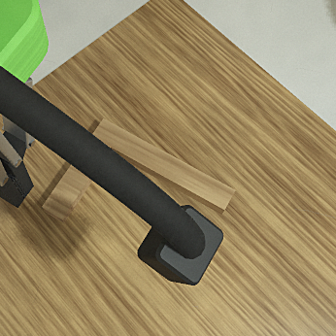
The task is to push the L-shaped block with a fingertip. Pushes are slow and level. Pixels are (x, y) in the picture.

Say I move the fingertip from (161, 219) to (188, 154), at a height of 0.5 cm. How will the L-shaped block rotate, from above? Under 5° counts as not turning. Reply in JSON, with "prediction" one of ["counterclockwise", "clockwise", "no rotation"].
{"prediction": "counterclockwise"}
